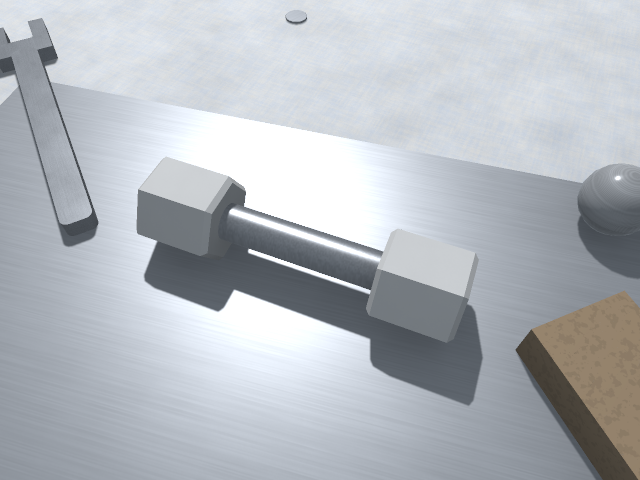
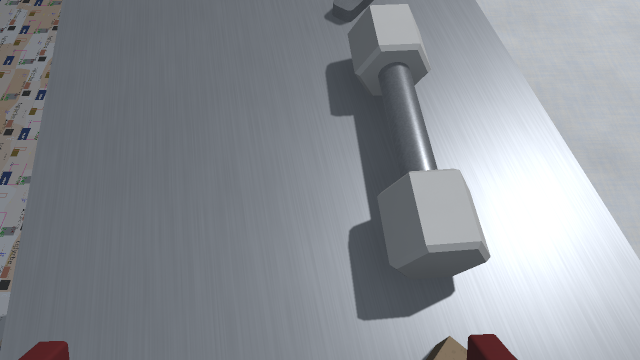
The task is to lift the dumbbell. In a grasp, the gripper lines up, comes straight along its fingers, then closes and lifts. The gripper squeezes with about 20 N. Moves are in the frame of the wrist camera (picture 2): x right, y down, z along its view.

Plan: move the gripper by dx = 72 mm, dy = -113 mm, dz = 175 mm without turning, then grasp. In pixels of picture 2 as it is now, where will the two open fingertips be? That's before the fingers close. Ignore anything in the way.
(329, 85) and (480, 85)

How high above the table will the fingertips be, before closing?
40 mm

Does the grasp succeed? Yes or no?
No
